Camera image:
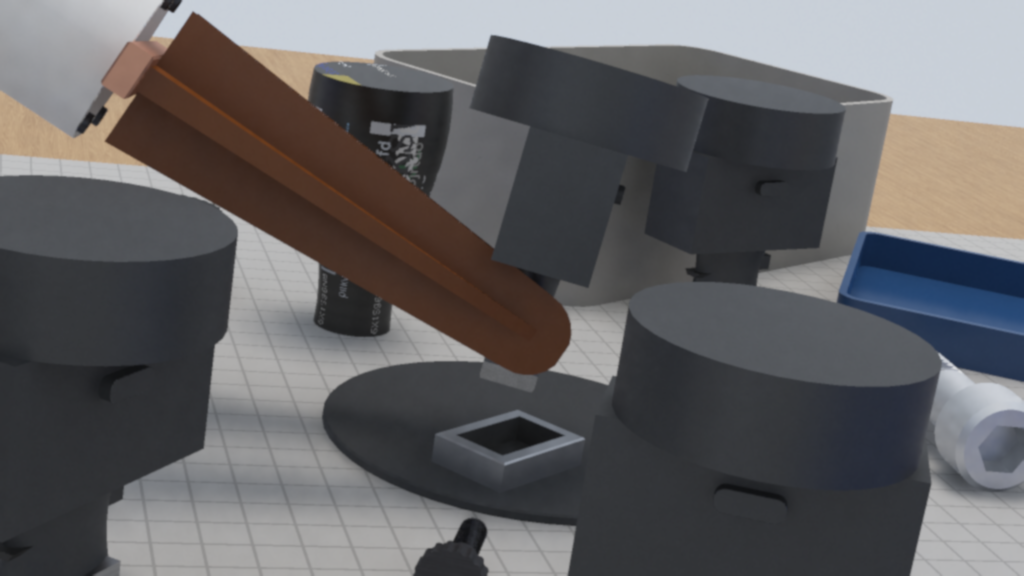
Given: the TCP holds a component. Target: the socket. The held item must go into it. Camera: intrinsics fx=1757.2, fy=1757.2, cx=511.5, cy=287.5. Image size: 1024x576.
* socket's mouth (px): (511,435)
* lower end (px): (507,378)
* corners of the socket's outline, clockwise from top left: (455,434), (519,416), (565,435), (502,455)
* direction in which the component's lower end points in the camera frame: [-0.28, 0.96, 0.09]
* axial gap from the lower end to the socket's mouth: 12.8 mm
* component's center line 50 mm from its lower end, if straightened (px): (540,169)
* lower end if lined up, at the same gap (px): (519,383)
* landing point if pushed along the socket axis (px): (499,429)
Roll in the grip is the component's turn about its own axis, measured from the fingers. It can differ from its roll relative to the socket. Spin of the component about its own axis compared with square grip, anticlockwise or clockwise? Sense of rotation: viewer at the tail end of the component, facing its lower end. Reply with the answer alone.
clockwise
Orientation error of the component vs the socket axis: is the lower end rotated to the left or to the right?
left
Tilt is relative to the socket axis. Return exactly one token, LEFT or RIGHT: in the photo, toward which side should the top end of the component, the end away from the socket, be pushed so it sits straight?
LEFT
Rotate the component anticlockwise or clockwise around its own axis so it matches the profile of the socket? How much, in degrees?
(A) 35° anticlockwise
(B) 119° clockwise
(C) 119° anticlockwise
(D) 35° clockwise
D
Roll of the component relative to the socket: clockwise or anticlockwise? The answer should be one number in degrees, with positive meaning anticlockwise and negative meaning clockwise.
35
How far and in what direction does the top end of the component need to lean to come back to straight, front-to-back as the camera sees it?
11° toward the camera
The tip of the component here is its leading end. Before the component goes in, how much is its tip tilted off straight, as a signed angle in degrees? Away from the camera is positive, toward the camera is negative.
-11°
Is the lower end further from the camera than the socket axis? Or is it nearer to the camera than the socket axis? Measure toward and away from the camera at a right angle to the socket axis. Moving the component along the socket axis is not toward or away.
further
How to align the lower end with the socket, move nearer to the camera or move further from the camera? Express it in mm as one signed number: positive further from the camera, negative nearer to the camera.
-2.4
